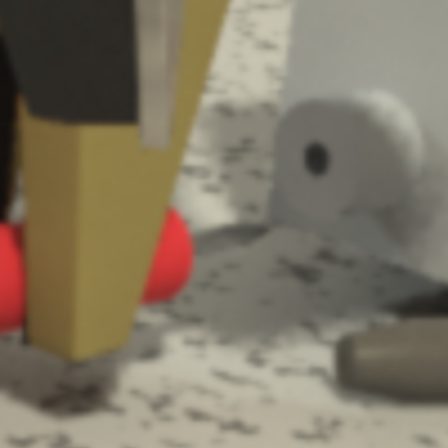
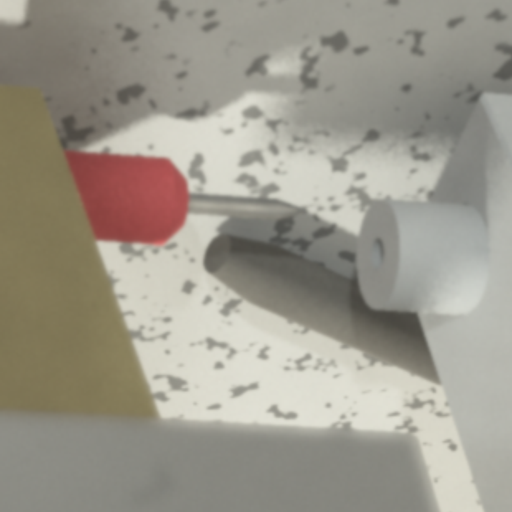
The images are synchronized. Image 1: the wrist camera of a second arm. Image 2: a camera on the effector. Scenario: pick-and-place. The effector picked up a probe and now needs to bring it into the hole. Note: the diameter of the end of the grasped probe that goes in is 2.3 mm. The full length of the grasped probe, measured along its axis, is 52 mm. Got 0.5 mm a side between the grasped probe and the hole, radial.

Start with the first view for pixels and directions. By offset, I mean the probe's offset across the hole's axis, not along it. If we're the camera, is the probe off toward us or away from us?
away from us
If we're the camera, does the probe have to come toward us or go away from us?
toward us
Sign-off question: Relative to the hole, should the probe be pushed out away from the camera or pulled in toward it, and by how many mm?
In toward the camera, 1.9 mm
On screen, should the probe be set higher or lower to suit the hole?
higher
